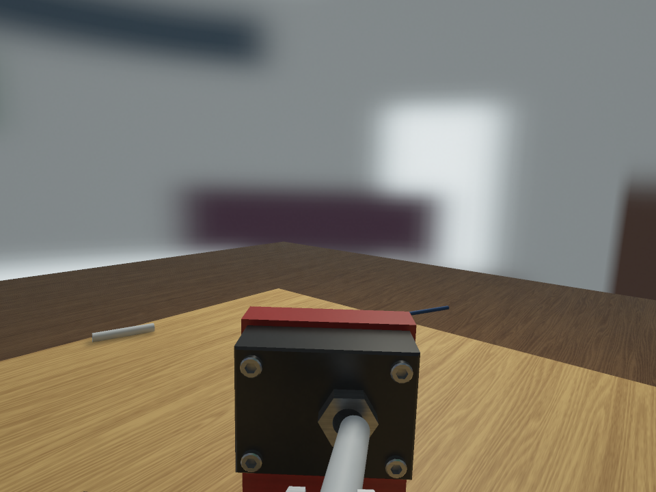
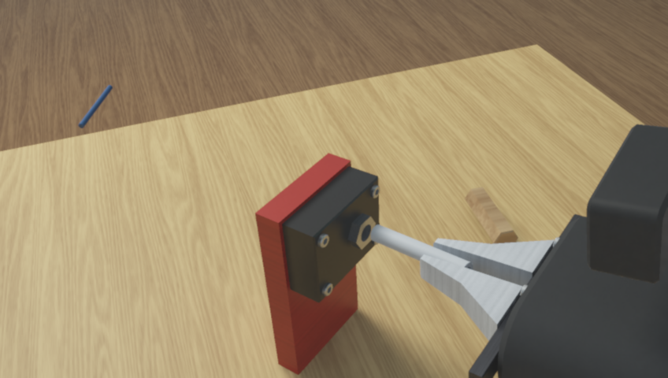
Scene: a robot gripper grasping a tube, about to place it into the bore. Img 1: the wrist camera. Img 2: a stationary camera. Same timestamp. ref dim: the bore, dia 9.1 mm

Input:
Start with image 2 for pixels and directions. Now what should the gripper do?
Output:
Tilt the tube's back end 11° farther from the camera, pivoting on its tip. Shift the tube 2 mm down in the image. Then push it straight in.
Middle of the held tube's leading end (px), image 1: (354, 430)
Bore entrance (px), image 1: (348, 423)
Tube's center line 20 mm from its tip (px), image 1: (345, 472)
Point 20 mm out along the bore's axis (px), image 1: (350, 472)
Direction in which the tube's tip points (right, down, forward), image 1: [0.17, -0.03, 0.98]
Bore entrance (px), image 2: (366, 233)
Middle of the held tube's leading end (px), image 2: (376, 232)
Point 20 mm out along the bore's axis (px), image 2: (401, 246)
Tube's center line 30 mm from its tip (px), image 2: (424, 253)
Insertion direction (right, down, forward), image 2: [-0.82, -0.31, 0.49]
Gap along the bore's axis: 5 mm
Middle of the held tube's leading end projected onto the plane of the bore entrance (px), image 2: (367, 229)
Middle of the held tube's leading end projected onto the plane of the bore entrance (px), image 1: (354, 420)
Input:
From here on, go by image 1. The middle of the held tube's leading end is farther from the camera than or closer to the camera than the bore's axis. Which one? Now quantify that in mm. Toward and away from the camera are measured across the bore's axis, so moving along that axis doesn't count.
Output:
Closer, 1 mm
